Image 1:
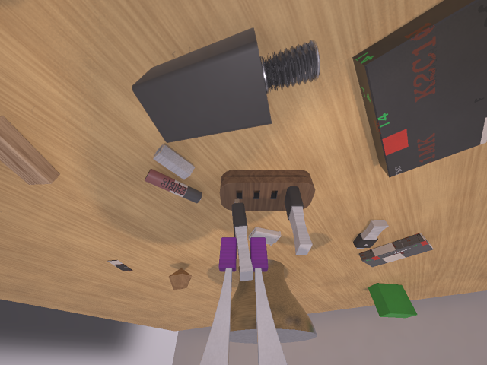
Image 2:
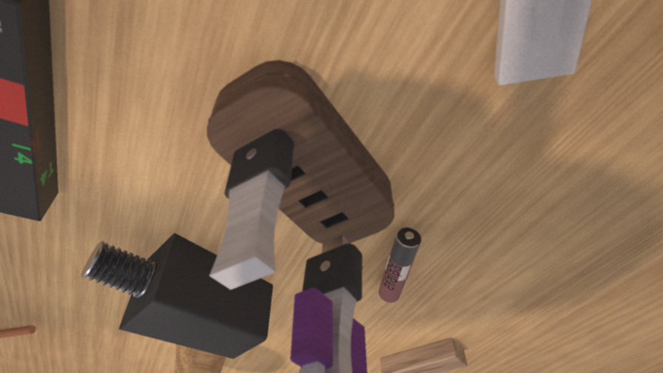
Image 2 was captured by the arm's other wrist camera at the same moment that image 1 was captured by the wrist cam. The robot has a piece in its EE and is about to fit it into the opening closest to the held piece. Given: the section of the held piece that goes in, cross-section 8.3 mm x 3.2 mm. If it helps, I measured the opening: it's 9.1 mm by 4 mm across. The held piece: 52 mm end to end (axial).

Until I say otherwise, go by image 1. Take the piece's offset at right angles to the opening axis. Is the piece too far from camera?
No

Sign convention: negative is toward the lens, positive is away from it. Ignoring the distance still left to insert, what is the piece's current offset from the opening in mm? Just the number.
-1

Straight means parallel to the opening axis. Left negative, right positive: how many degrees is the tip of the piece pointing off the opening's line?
-7°

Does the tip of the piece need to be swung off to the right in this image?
Yes.

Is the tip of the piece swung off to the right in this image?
No.

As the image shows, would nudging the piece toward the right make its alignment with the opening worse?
No
